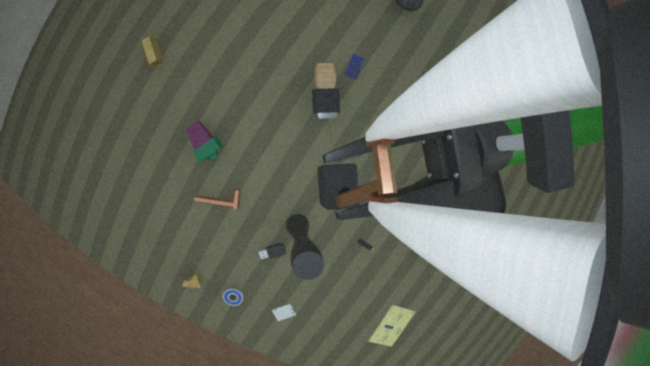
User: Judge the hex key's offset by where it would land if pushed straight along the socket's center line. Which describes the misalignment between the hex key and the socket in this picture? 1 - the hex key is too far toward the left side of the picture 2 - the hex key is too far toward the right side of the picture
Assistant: 1
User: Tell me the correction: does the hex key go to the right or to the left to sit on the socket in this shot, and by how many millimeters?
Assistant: To the right, 3.8 millimeters
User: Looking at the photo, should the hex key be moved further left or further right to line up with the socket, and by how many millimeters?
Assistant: Further right, 3.8 mm
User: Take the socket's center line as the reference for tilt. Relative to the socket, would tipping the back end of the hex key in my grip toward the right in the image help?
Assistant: No
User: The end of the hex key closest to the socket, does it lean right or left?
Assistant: It leans left.
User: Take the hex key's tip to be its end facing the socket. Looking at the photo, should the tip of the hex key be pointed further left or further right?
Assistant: It should be pointed further right.
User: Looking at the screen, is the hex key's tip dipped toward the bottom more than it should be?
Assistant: Yes
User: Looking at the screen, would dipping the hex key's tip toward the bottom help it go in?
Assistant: No
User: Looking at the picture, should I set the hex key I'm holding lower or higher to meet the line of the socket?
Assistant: higher
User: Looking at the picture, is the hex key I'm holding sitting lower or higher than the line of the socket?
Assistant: lower
